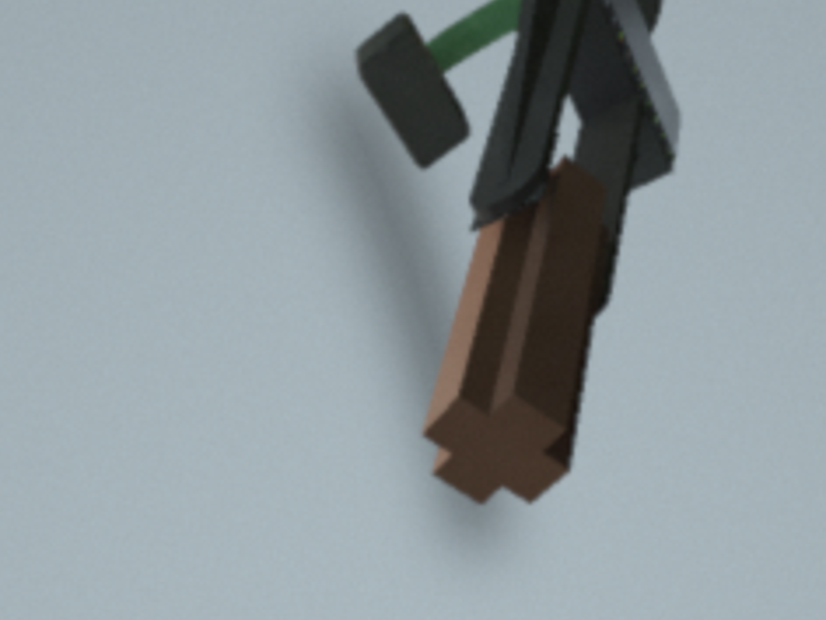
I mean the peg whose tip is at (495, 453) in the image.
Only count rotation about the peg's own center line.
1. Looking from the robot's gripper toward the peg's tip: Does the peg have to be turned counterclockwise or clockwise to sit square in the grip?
Counterclockwise
